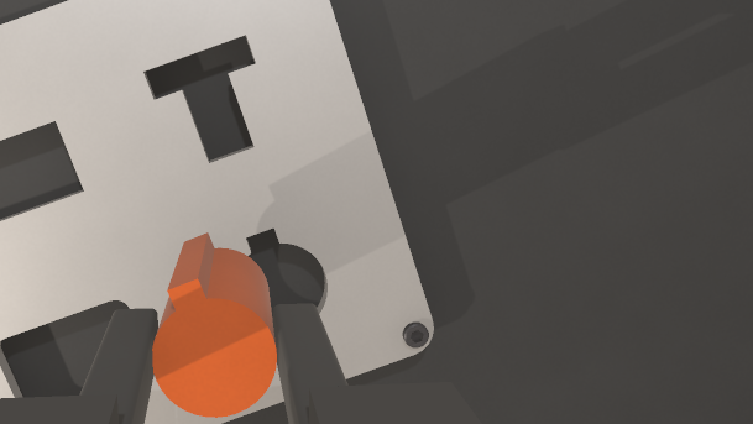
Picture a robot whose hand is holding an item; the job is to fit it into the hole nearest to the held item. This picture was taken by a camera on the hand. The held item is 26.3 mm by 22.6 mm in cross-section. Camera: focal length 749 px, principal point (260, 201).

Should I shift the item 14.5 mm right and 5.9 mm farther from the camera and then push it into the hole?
No. Turn the item 2° clockwise, as seen from its back end. Then make that move, and slide it straight in.
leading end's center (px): (220, 295)
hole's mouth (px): (280, 289)
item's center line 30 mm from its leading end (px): (216, 340)
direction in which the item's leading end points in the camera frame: [-0.02, -0.17, 0.99]
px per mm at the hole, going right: 3.9
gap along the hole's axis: 15.7 mm
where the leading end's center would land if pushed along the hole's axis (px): (220, 276)
